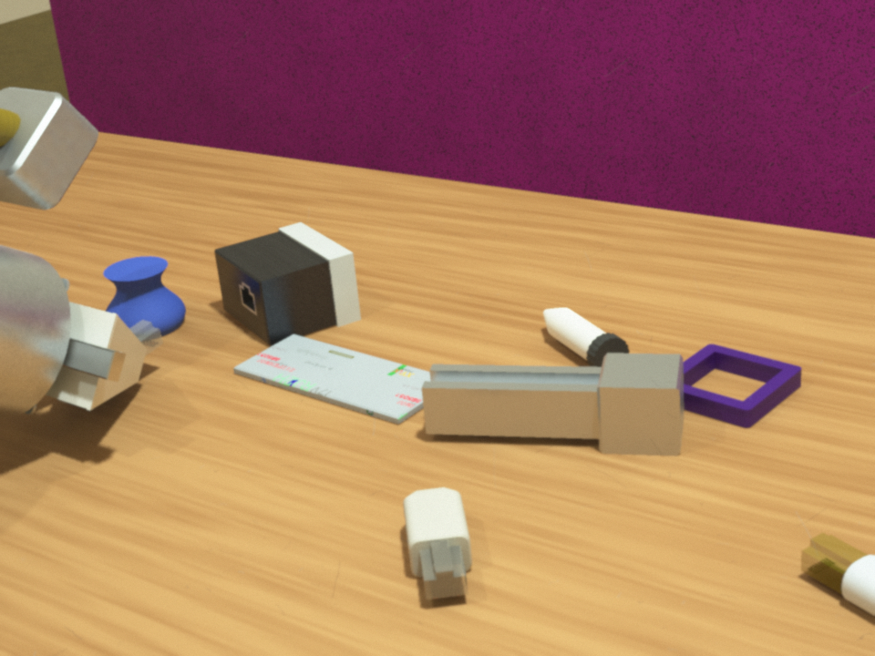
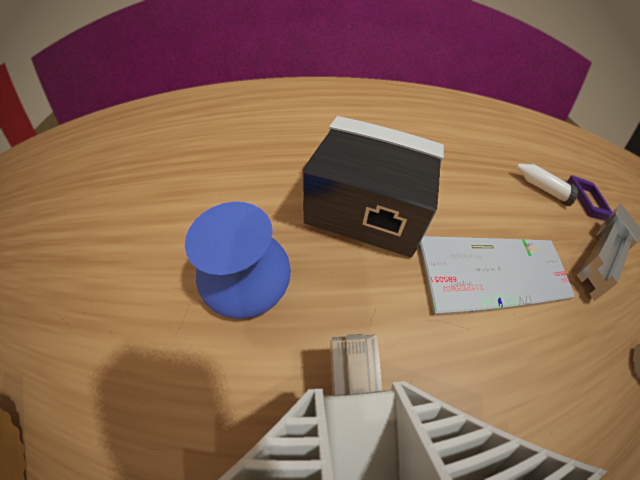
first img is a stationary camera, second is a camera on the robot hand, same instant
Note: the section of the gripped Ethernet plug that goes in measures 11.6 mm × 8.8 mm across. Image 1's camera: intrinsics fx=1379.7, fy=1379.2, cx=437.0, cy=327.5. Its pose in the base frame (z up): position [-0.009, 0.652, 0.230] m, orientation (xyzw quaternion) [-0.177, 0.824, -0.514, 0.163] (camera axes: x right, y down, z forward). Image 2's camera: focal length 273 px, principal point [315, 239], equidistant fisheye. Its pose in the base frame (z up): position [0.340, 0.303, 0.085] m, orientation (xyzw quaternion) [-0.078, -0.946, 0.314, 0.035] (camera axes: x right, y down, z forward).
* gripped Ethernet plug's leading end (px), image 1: [150, 332]
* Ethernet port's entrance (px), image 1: [248, 299]
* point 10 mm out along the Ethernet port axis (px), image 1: [225, 306]
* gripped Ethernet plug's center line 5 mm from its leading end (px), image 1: [141, 339]
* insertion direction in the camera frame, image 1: [0.85, -0.29, 0.44]
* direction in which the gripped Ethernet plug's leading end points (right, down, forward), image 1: [0.56, -0.48, 0.67]
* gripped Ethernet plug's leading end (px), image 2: [352, 337]
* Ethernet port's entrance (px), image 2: [384, 221]
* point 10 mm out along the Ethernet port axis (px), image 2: [377, 243]
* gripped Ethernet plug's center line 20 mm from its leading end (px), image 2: [357, 412]
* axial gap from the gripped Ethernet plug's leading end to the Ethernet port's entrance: 4.18 cm
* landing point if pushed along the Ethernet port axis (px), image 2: [388, 224]
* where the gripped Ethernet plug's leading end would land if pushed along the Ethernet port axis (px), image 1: [250, 302]

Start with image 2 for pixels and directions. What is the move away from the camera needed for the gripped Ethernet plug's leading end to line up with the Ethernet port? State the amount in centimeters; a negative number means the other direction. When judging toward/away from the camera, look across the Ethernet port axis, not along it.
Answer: -0.07

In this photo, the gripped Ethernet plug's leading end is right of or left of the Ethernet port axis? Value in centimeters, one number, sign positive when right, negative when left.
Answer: 0.17

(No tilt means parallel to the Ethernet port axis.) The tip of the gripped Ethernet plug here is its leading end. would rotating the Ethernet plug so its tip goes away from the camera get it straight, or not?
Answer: yes

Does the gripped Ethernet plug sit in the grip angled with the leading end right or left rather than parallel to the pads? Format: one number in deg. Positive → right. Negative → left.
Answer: 0
